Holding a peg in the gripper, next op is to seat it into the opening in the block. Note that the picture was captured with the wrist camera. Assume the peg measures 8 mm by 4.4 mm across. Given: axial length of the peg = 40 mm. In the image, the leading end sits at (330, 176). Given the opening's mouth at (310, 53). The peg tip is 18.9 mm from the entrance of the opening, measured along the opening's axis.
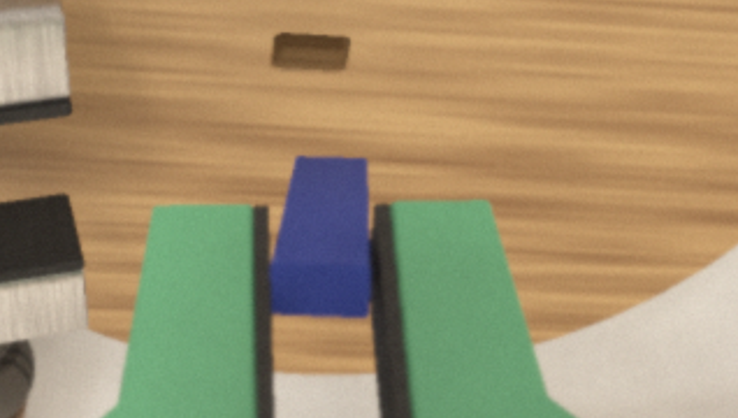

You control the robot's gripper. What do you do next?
Tilt the peg's back end 2 degrees right and 35 degrees farther from the camera, pivoting on its leading end. Twist it 6 degrees clockwise, as seen from its back end. Move the peg 1.3 mm left and 1.1 mm closer to the camera. Then push it straight in.
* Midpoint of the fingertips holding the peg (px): (319, 238)
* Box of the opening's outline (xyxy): [270, 33, 351, 73]
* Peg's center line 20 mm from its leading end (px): (326, 224)
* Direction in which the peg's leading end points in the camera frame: [0.08, -0.28, 0.96]
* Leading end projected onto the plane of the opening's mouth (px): (322, 59)
